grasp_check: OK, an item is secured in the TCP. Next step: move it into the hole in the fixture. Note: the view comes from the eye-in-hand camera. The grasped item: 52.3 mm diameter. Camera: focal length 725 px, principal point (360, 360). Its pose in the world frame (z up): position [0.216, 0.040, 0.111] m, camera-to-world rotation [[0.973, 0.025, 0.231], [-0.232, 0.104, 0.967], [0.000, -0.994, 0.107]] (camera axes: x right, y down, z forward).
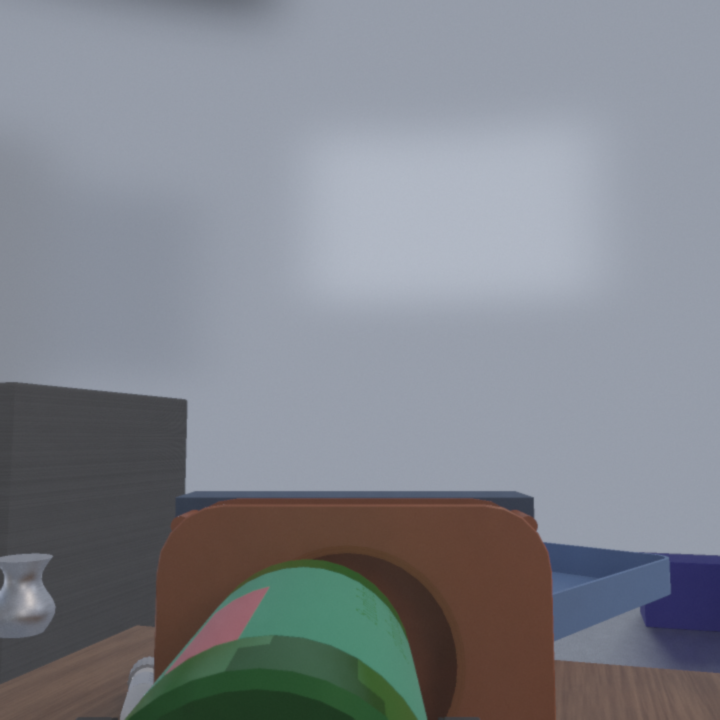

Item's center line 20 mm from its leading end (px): (300, 692)
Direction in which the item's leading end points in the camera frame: [0.00, 0.11, 0.99]
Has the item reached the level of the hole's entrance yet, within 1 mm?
Yes
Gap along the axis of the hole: 0.2 mm
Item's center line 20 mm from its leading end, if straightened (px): (300, 692)
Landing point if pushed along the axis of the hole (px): (306, 664)
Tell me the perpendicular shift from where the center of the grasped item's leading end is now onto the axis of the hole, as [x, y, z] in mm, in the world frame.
[9.8, -2.3, -0.6]
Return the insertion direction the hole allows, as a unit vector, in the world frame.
[0.23, 0.97, 0.00]
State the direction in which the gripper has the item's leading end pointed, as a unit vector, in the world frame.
[0.23, 0.97, 0.00]
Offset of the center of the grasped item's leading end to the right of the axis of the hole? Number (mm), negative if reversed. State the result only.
-10.0
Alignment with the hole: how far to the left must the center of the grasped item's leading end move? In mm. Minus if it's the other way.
-10.0
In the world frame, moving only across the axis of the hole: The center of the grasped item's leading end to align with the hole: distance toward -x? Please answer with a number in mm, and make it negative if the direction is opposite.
-9.8
